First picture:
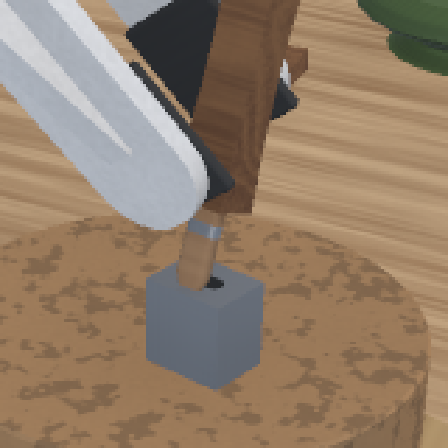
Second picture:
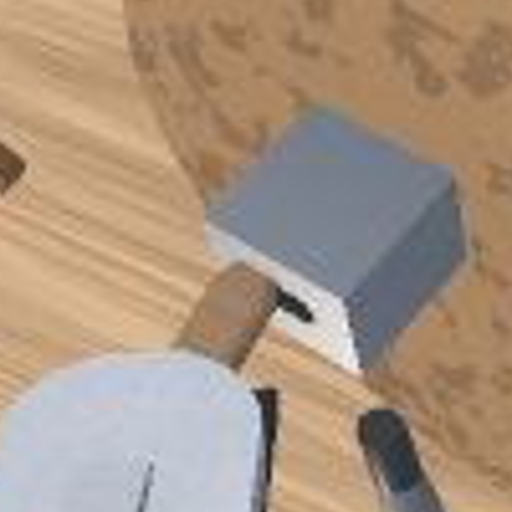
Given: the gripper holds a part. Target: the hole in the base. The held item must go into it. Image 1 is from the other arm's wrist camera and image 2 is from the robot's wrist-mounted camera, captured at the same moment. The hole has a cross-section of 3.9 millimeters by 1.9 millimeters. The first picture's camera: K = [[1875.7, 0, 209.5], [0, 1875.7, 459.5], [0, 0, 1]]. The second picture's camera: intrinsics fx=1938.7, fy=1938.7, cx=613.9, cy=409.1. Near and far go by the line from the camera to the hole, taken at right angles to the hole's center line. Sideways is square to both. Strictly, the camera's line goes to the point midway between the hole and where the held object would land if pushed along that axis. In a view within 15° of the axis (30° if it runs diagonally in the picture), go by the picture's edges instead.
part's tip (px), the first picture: (189, 287)
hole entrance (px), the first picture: (205, 280)
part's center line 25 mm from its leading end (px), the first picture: (255, 19)
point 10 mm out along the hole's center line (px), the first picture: (208, 183)
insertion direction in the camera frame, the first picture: [-0.03, 0.83, 0.56]
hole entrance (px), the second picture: (282, 299)
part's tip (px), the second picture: (258, 270)
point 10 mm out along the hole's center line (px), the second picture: (148, 445)
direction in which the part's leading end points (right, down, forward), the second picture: [0.50, -0.86, 0.09]
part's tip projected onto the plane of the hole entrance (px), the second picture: (266, 262)
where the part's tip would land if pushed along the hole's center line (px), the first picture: (189, 292)

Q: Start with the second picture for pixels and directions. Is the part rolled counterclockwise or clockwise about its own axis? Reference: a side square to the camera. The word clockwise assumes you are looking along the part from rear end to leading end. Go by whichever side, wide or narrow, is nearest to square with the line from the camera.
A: counterclockwise

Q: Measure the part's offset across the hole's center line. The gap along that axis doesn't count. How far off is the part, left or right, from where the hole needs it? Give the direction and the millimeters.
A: 1.8 mm left

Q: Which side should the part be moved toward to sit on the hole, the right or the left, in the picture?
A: right

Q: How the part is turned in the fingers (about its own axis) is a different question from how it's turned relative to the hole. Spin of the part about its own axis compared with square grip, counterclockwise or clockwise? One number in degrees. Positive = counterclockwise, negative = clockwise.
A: -12

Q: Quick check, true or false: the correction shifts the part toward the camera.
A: False

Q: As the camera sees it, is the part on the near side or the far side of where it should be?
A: the near side

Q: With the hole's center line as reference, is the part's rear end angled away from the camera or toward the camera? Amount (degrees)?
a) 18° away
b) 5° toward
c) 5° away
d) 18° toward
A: a

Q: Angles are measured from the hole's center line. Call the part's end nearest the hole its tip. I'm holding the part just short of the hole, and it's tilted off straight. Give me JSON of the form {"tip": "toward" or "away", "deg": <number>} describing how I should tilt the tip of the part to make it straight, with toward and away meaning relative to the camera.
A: {"tip": "away", "deg": 18}

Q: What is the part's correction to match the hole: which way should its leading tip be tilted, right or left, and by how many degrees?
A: Right, 11 degrees

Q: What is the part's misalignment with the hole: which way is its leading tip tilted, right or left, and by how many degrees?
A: Left, 11 degrees

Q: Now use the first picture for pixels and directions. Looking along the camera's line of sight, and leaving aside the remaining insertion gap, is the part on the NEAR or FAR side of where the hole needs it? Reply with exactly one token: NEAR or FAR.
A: NEAR

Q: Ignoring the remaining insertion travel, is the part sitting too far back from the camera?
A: No.
